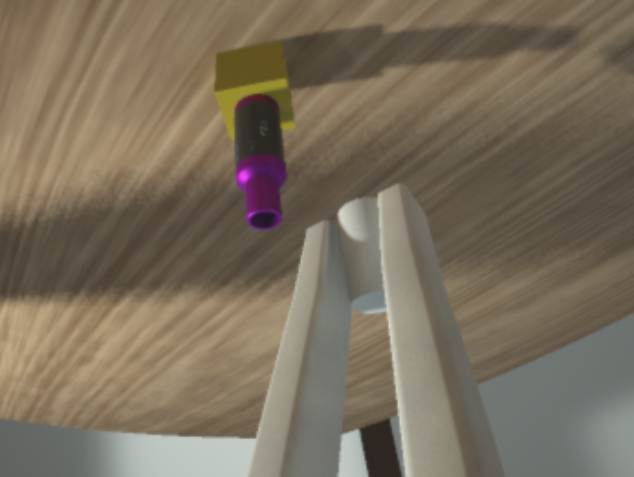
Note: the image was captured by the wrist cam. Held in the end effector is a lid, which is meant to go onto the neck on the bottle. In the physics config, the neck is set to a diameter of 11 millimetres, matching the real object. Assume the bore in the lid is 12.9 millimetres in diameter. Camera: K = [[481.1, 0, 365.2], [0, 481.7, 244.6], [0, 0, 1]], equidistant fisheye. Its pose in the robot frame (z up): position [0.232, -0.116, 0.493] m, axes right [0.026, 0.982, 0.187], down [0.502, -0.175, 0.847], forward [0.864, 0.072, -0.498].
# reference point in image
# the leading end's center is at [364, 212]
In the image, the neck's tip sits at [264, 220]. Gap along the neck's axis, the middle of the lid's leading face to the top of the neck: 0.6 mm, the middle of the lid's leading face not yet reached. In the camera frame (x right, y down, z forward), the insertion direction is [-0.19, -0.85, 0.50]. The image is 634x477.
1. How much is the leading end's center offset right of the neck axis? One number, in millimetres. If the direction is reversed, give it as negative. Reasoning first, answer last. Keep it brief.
Leading end at [364, 212], neck at [264, 220]
Gap along the axis ≈ 0.6 mm
Pushed straight on, it lands at [363, 210]
Its miss has a component of 99.8 px right
Scale that way ≈ 3.26 px/mm
Offset = 99.8 / 3.26 = 30.6 mm
So: 30.6
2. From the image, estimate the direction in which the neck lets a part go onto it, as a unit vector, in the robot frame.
[0.00, 0.00, -1.00]
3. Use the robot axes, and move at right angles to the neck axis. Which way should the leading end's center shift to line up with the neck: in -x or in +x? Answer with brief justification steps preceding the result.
Move right ≈ -30.6 mm, along [0.03, 1.00, 0.00]
Move away from the camera ≈ -3.4 mm, along [1.00, -0.03, 0.00]
x: -30.6 × 0.03 + -3.4 × 1.0 = -4.3 mm
So: -x
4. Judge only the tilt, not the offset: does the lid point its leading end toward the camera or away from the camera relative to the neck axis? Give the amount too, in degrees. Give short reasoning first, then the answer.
If it were straight, the lid would be seen about 56° from end-on
It's seen about 58° from end-on
Its back end leans 58 - 56 = 2° away from the camera, so its leading end points toward the camera
So: 2° toward
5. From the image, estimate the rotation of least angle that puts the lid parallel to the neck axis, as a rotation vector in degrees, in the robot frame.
[-3, -2, 0]
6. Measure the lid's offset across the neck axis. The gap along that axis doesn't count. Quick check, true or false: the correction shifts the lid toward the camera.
True
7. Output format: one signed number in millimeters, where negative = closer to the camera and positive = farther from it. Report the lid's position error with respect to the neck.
3.4
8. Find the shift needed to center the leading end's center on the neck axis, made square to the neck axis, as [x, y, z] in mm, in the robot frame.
[-4.2, -30.5, 0.0]
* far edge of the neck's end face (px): [267, 229]
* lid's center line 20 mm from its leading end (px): [373, 269]
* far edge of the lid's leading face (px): [364, 225]
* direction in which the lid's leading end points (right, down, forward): [-0.14, -0.87, 0.48]
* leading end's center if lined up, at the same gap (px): [264, 221]
